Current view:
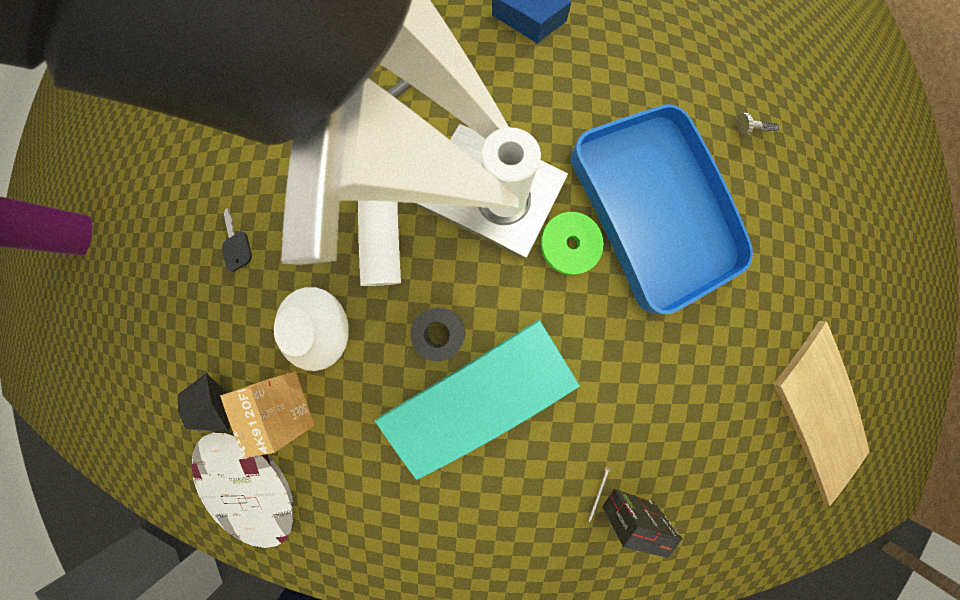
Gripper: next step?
It's lined up and straight, so push it straight in.
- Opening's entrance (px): (504, 198)
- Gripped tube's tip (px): (505, 196)
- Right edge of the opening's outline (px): (528, 201)
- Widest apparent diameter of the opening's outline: 49 px
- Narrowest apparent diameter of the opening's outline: 46 px
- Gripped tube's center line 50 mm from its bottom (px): (508, 170)
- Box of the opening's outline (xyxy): [479, 175, 528, 222]
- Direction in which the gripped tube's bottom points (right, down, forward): [0.04, -0.01, 1.00]
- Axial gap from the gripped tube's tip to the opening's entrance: 1.6 mm
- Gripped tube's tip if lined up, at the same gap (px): (504, 197)
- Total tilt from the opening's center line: 0°
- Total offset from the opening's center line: 1.2 mm
